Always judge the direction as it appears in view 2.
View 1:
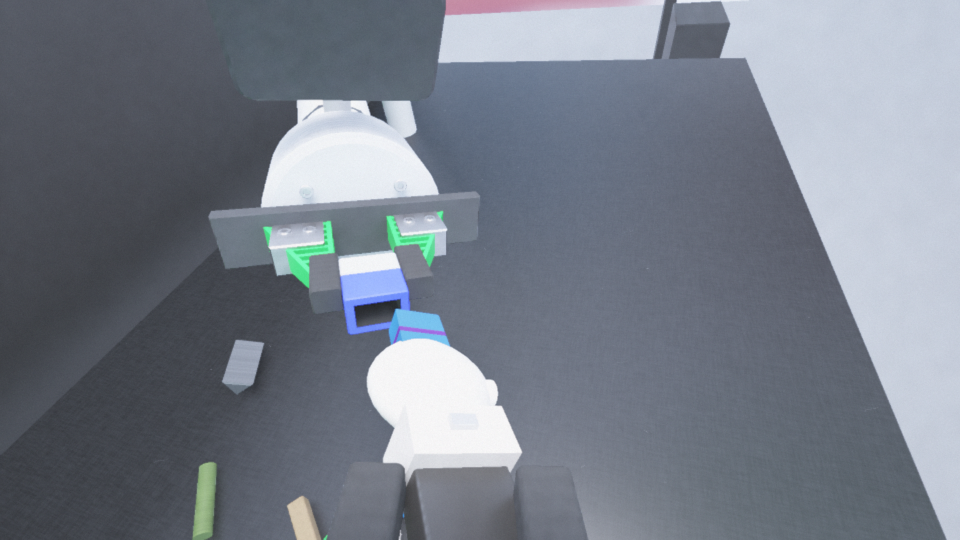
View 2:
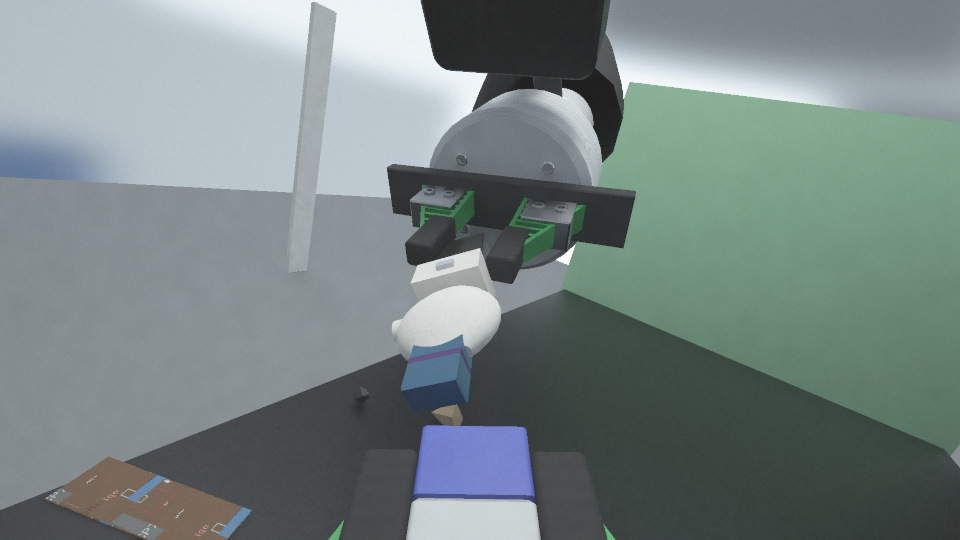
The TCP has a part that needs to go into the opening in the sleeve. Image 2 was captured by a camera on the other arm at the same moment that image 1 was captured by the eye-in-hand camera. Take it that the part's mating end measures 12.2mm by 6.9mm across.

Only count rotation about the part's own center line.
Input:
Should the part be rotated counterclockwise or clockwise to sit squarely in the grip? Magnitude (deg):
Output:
Clockwise, 19 degrees
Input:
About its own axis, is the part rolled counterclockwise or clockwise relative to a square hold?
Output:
Counterclockwise
